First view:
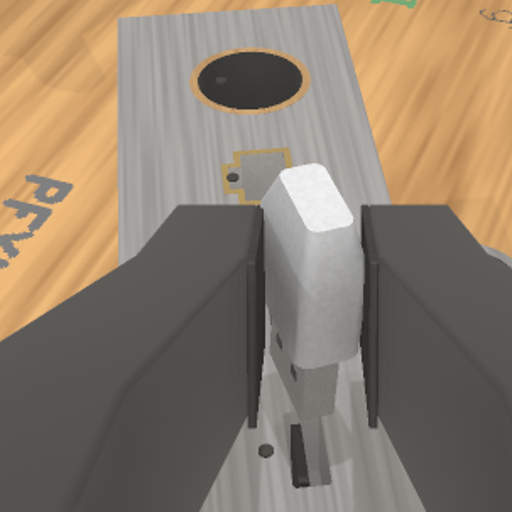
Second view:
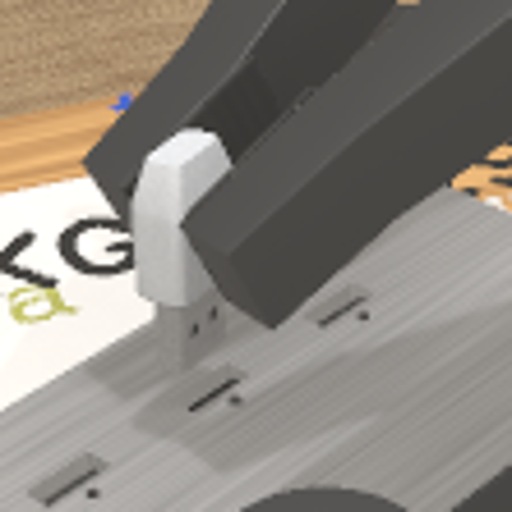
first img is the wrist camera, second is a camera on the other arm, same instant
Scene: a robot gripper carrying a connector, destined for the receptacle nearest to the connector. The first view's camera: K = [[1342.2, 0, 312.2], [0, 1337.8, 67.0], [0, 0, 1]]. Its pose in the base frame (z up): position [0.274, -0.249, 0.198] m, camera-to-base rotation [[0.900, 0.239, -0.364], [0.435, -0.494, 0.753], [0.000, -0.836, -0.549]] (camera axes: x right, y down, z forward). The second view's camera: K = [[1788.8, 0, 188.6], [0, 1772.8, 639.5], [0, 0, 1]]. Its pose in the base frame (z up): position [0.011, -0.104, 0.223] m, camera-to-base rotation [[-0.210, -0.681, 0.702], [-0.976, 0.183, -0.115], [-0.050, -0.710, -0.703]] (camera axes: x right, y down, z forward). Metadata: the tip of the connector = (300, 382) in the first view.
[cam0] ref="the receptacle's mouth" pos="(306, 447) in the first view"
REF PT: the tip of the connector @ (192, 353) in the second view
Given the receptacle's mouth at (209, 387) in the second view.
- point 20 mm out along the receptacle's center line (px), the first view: (306, 334)
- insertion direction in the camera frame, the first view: [0.00, 0.84, 0.55]
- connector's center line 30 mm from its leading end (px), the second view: (183, 160)
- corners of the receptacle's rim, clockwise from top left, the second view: (168, 399), (227, 362), (250, 375), (192, 413)
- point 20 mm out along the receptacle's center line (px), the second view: (203, 273)
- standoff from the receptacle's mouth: 8 mm
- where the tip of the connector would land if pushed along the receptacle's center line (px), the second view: (194, 398)
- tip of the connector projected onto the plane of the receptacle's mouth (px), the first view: (301, 427)

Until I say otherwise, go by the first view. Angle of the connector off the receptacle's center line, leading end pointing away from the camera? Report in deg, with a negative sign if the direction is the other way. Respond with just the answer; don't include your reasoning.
3

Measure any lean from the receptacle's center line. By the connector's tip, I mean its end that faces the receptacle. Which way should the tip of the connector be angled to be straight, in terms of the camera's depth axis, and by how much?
Toward the camera, 3°

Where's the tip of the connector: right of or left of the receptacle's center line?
left

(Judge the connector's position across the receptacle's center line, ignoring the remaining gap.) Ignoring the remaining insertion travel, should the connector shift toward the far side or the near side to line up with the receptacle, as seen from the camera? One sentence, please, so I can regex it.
It should shift toward the near side.

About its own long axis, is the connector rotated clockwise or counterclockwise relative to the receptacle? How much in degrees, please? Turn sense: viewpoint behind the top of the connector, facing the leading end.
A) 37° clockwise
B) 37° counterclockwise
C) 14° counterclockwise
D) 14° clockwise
C

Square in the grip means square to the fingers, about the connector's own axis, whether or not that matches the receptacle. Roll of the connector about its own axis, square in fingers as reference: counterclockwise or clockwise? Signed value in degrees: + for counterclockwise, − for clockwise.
21

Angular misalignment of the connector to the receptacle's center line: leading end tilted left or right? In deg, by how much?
left, 3°

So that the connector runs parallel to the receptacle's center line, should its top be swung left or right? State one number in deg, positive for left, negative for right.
3
